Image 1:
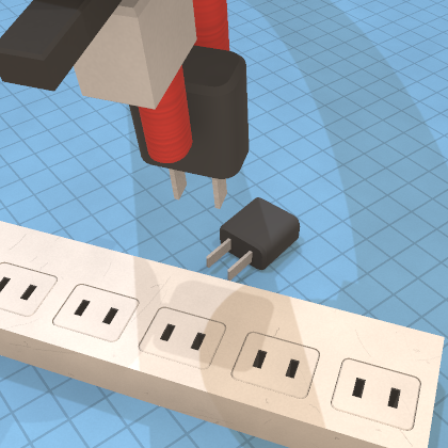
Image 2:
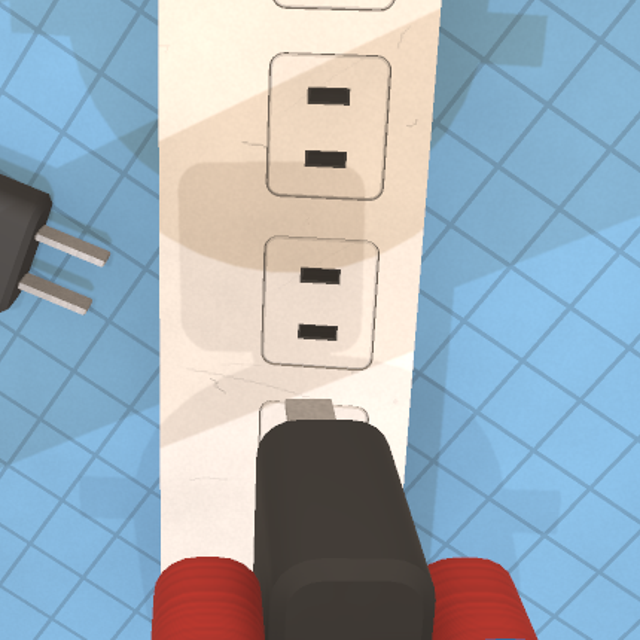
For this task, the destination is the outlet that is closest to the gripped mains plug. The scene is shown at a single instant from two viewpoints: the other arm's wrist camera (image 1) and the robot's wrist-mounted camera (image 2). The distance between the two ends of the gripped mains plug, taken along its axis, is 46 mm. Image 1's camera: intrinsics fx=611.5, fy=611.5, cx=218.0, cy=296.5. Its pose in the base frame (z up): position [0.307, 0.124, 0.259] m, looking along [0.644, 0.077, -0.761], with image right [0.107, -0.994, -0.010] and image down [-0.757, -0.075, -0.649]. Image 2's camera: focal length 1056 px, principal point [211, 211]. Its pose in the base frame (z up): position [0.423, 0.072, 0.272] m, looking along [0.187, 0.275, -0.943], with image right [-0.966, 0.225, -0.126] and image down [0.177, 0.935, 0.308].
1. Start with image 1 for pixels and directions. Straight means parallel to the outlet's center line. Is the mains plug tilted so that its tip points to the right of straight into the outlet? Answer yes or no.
yes
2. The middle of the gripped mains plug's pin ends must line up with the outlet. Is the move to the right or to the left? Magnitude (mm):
Left, 9.1 mm
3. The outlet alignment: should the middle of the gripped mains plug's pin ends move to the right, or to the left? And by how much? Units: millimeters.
Left, 9.1 mm
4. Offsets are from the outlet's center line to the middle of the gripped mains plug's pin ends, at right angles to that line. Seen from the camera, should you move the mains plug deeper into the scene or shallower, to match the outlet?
Deeper
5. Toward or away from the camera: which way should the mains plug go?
Away from the camera
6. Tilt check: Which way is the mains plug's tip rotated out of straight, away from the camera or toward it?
The tip is rotated 7° away from the camera.
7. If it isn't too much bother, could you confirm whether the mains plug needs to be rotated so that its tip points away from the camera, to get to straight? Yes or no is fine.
No
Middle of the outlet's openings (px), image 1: [182, 336]
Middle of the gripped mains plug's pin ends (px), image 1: [200, 197]
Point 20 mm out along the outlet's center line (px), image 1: [179, 303]
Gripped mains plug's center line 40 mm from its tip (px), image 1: [185, 82]
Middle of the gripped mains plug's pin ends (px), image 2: [306, 442]
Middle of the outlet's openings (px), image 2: [318, 304]
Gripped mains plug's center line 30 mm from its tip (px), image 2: [331, 583]
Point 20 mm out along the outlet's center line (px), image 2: [315, 345]
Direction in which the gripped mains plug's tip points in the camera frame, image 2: [-0.01, -0.32, 0.95]
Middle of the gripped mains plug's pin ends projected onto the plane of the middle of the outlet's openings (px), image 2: [320, 259]
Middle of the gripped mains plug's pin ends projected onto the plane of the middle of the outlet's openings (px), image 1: [206, 343]
